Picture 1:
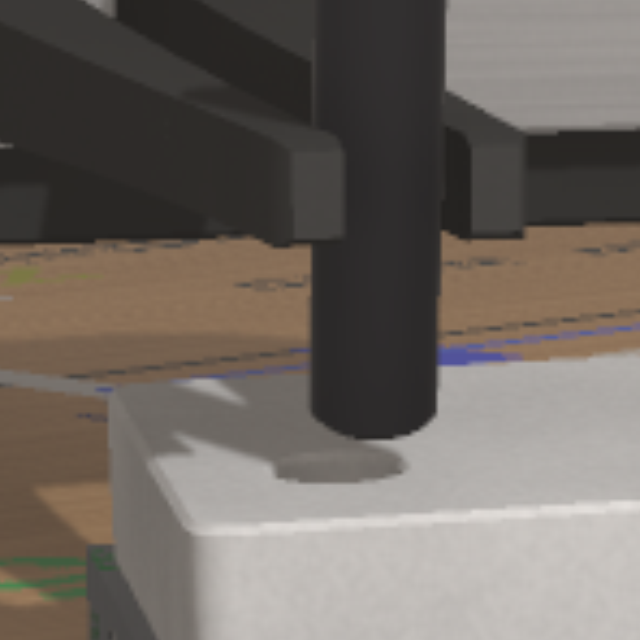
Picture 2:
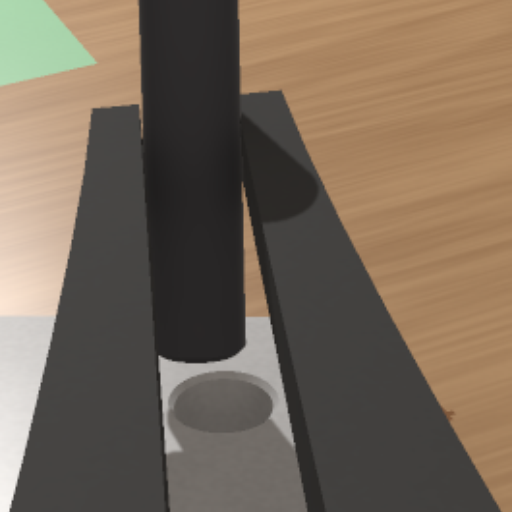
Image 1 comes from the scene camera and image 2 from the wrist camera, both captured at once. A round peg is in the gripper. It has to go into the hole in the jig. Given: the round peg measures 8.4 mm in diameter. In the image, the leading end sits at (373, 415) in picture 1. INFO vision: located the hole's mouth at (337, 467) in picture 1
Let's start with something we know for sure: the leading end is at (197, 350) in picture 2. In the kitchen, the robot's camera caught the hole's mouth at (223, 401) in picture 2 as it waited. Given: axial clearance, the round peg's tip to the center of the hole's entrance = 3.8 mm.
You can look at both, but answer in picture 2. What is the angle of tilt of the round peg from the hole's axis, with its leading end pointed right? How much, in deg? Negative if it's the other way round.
-1

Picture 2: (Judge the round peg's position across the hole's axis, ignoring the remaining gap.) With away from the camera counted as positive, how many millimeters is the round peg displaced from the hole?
2.3 mm

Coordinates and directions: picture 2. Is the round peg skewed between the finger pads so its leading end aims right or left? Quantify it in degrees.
left, 4°

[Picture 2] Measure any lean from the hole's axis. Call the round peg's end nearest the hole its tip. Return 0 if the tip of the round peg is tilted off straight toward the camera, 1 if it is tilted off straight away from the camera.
0
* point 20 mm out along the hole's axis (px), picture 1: (326, 167)
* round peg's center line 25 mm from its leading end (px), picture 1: (378, 61)
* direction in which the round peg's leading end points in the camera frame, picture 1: [-0.07, 0.85, 0.53]
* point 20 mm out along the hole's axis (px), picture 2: (214, 195)
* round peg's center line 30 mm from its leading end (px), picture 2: (188, 8)
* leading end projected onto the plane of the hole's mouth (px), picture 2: (199, 387)
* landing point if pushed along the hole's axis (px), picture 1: (375, 472)

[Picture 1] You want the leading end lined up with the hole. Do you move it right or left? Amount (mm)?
left, 2.5 mm

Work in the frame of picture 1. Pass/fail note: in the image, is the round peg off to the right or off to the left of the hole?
Off to the right

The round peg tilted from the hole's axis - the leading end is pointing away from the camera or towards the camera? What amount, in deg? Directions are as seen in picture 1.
away, 14°

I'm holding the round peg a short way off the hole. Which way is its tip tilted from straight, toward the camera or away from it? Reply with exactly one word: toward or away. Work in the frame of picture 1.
away

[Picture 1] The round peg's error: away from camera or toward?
Toward the camera.
